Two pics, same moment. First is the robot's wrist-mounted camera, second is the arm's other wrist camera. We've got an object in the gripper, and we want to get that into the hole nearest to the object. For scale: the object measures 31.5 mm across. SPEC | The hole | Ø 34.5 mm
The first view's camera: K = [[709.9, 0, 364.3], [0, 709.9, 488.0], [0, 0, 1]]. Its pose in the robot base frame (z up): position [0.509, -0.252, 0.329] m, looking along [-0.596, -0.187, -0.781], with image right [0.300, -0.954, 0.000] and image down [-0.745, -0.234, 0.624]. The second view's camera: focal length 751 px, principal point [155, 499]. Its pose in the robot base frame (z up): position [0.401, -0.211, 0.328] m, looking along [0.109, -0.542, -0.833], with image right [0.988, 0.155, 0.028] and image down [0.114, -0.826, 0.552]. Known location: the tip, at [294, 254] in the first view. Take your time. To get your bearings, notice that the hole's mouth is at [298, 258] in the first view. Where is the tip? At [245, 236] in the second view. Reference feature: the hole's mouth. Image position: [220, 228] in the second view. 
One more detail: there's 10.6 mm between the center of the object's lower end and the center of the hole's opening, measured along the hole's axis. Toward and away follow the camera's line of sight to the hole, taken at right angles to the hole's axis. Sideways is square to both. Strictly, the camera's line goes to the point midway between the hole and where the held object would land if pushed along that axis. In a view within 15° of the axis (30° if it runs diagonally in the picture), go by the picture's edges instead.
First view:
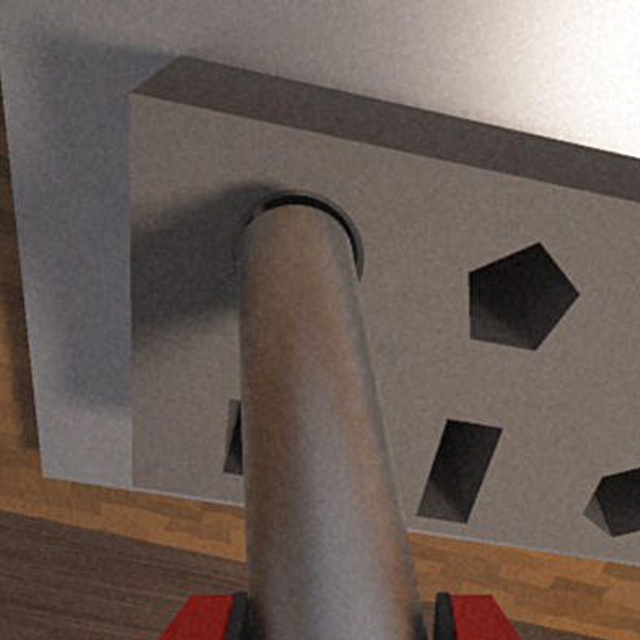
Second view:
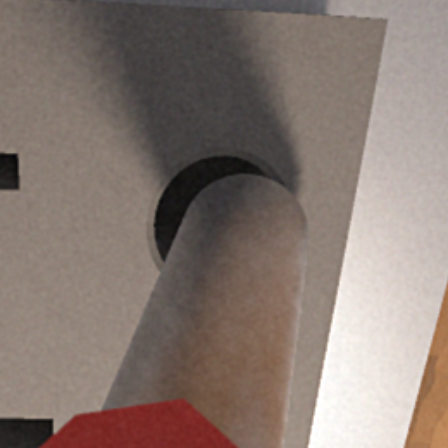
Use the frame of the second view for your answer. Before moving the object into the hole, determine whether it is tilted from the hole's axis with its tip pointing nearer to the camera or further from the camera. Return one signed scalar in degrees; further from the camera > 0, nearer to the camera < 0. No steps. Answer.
-2
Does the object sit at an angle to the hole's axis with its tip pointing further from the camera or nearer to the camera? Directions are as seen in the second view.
nearer
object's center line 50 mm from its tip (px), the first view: [308, 382]
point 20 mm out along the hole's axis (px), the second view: [228, 249]
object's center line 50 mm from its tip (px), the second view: [216, 340]
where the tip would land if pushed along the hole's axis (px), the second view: [240, 225]
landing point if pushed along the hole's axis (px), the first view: [297, 240]
